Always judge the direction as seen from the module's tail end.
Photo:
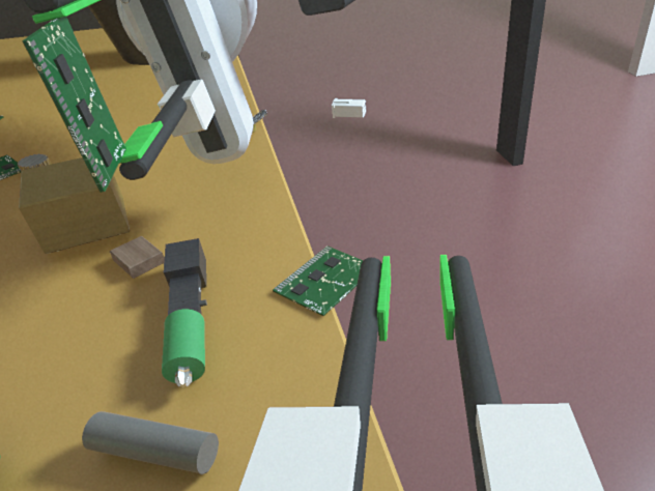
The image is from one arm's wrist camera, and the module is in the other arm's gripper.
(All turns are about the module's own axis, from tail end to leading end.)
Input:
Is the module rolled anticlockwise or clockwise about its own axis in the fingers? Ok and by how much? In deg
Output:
anticlockwise, 4 degrees
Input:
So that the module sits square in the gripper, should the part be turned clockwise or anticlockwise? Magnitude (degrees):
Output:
clockwise, 4 degrees
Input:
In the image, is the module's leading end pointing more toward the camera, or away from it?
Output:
toward
